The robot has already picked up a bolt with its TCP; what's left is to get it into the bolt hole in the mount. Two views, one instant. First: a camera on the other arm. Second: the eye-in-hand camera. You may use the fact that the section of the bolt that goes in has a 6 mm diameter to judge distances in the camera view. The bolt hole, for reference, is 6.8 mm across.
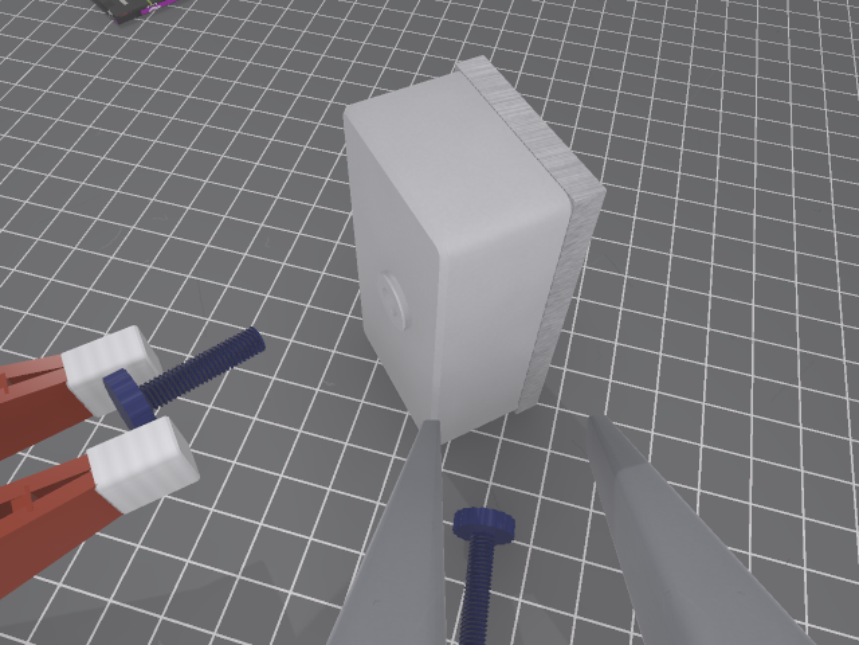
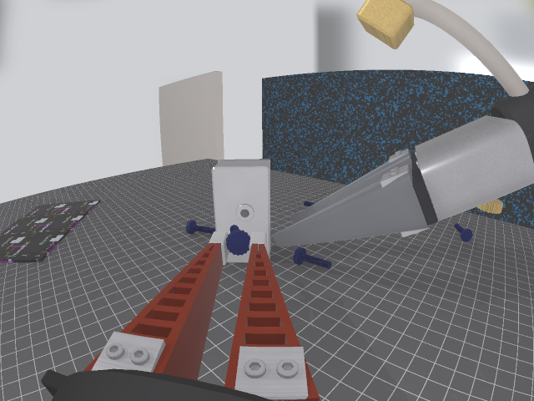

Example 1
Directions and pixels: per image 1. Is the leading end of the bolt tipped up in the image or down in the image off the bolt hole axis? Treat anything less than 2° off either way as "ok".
Up

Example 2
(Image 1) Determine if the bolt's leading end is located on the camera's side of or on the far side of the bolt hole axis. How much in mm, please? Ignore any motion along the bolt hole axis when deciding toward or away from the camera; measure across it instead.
Far side, 2.6 mm

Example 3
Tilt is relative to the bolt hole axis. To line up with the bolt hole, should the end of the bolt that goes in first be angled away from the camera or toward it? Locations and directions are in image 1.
toward
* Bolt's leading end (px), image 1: (258, 338)
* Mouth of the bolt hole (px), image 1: (389, 302)
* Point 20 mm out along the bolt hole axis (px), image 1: (303, 336)
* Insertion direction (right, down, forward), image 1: [0.89, -0.37, 0.28]
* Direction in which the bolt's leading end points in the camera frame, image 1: [0.75, -0.45, 0.48]
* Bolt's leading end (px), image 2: (234, 229)
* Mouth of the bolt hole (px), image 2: (244, 213)
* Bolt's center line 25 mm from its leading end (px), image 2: (238, 241)
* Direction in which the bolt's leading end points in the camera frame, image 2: [-0.23, -0.18, 0.96]
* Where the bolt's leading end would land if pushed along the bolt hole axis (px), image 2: (239, 213)
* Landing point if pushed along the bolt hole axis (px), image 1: (381, 289)
